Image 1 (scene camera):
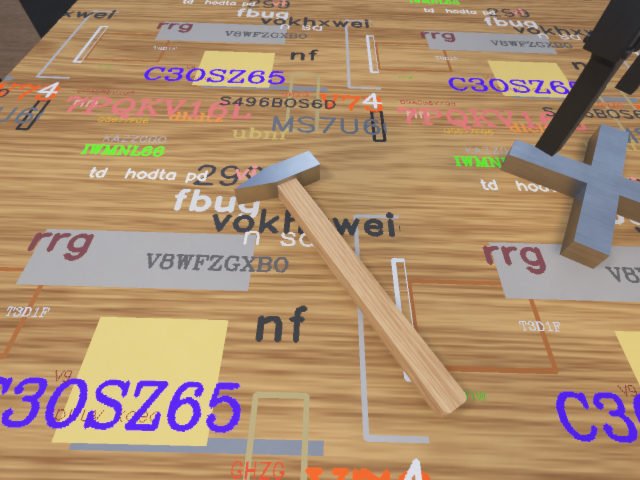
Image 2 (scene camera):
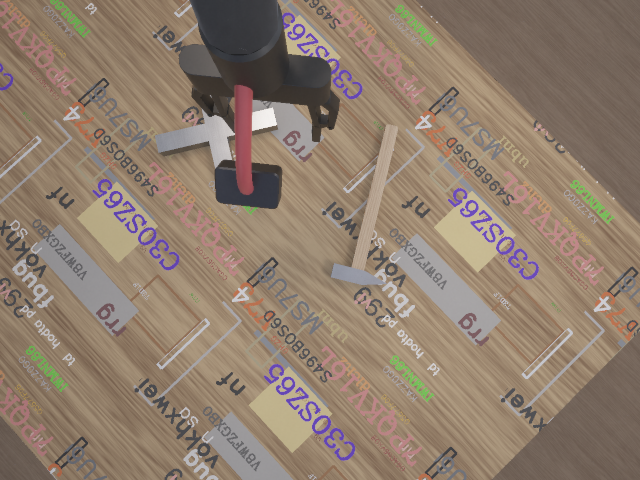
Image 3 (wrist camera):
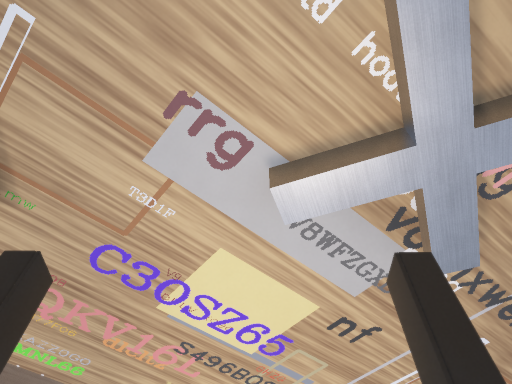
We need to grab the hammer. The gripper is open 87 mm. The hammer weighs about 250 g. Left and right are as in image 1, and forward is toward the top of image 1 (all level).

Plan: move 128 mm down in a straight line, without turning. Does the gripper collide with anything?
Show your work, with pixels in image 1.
Path of the gripper's tip: [589, 116] to [499, 238]
Height above the table: 119 mm to -10 mm
After 120 mm, a finger hits the table at [526, 204].
Answer: Yes
